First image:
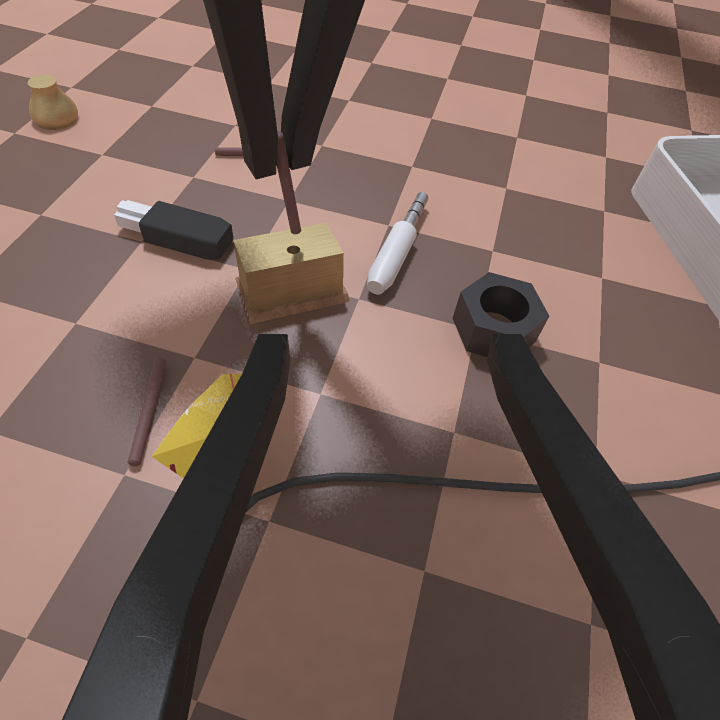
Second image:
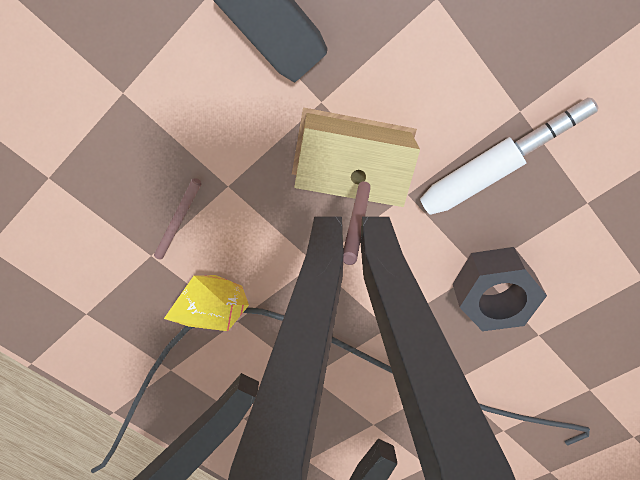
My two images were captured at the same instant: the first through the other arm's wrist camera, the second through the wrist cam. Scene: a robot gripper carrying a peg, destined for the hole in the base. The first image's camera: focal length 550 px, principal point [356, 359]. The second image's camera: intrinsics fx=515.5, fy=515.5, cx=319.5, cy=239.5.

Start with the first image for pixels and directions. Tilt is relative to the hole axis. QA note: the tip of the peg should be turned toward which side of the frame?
Left
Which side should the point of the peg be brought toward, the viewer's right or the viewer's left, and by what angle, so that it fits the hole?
The viewer's left, 6°
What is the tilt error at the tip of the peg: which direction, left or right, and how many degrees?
Right, 6°
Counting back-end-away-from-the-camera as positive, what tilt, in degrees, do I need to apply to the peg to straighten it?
9 degrees
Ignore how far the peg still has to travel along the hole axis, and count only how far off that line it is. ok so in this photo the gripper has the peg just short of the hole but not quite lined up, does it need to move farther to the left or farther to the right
farther to the left
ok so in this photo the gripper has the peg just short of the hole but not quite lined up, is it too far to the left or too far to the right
too far to the right
